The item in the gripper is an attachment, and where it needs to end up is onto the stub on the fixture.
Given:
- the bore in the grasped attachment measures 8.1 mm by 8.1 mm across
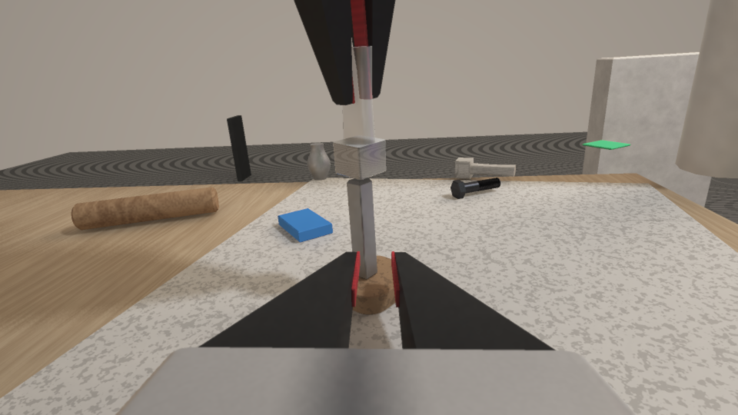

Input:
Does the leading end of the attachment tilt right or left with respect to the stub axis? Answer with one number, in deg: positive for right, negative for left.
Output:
-1
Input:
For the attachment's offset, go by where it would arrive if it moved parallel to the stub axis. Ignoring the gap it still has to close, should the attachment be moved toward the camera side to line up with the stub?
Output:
Yes
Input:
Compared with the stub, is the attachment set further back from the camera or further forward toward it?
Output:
Further back
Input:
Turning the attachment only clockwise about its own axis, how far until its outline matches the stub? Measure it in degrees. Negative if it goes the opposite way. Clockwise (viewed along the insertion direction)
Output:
-3
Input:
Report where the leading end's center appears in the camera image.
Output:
(360, 171)
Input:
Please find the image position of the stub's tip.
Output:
(359, 179)
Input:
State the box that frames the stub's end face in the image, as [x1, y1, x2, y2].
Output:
[348, 176, 369, 182]
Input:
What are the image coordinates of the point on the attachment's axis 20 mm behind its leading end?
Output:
(358, 123)
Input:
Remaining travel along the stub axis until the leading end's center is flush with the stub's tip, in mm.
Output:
2 mm
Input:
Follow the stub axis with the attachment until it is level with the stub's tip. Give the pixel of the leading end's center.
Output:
(361, 177)
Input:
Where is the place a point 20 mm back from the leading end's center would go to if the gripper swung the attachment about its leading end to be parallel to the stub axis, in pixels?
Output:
(357, 123)
